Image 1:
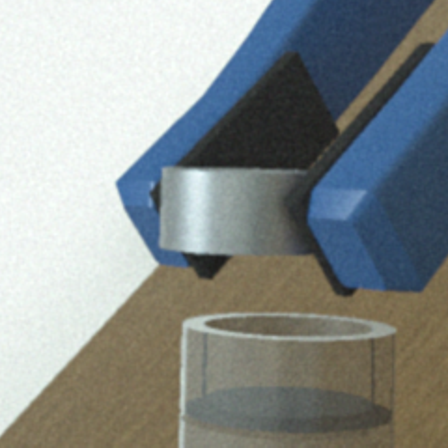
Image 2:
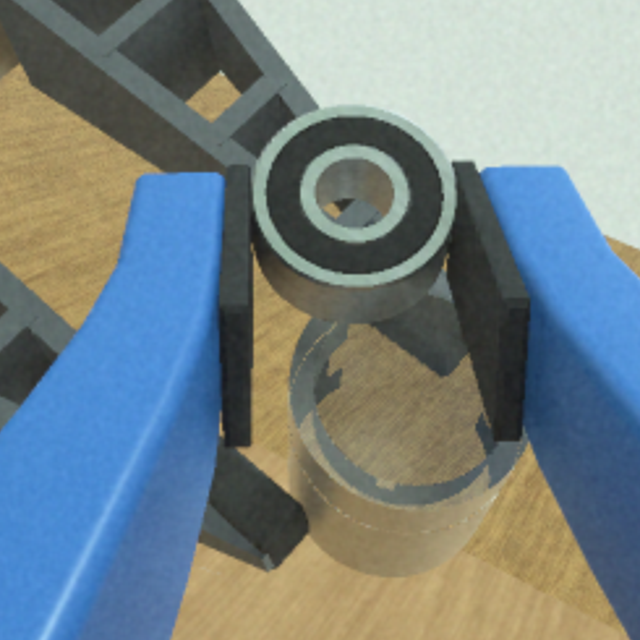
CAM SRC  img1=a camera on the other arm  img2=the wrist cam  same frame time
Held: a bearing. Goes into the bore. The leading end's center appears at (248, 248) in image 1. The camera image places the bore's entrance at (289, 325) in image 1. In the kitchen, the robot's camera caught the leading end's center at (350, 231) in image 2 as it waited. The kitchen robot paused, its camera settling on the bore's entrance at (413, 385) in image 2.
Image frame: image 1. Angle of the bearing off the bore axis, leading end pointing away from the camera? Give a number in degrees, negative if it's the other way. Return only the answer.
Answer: 0
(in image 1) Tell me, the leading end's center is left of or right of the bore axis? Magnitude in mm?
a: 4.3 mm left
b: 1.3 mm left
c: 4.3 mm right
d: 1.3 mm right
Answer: a
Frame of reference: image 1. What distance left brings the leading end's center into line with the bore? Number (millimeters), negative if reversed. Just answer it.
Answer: -4.3
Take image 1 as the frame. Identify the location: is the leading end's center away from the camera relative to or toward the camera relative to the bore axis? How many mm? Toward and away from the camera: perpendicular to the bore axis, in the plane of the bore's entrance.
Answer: toward, 12.2 mm
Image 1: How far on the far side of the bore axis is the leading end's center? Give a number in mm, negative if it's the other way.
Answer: -12.2
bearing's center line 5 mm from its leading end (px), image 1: (250, 198)
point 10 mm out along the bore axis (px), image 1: (290, 231)
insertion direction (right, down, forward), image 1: [-0.03, 0.99, -0.13]
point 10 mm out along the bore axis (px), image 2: (423, 348)
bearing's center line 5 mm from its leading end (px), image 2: (352, 207)
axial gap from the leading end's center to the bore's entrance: 8.8 mm
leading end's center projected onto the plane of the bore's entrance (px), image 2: (346, 270)
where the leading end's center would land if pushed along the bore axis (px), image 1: (246, 339)
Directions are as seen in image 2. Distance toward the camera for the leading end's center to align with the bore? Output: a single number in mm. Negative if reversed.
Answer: 10.1
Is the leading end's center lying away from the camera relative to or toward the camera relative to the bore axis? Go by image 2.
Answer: away
